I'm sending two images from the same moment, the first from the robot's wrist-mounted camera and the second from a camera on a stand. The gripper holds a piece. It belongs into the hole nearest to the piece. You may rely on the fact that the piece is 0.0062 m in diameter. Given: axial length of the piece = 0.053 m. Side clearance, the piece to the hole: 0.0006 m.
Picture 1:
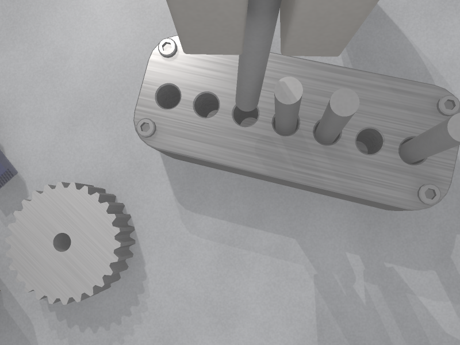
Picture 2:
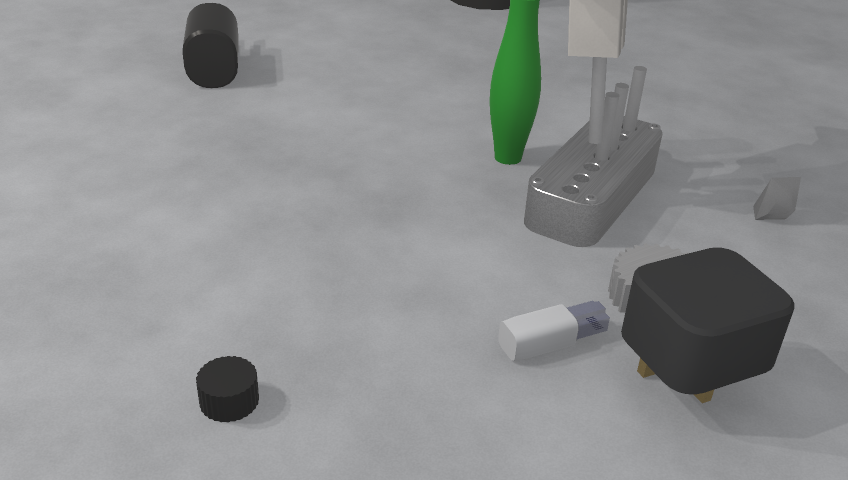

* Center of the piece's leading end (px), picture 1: (246, 100)
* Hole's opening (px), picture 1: (245, 113)
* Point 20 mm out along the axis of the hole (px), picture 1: (239, 94)
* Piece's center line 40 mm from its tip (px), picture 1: (260, 14)
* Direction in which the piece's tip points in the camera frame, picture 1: [-0.02, 0.21, 0.98]
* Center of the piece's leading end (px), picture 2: (595, 141)
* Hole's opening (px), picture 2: (591, 166)
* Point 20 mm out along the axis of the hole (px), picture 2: (598, 128)
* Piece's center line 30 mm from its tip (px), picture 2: (598, 77)
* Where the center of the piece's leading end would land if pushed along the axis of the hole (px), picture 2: (591, 165)
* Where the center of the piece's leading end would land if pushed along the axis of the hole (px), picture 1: (250, 111)
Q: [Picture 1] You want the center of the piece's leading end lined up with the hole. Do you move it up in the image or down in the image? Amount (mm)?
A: 0 mm
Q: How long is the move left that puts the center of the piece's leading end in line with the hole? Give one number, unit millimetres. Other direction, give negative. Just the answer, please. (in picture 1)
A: +1
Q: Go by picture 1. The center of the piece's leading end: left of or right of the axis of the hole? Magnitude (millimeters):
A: Right, 1 mm
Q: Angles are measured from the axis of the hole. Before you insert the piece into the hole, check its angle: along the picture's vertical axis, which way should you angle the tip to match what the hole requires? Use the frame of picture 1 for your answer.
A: Up
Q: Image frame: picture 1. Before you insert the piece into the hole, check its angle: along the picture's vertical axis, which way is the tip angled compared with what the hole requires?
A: Down
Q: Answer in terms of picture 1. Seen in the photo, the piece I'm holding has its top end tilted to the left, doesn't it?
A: No
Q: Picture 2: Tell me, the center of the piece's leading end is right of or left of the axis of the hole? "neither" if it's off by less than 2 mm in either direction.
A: neither
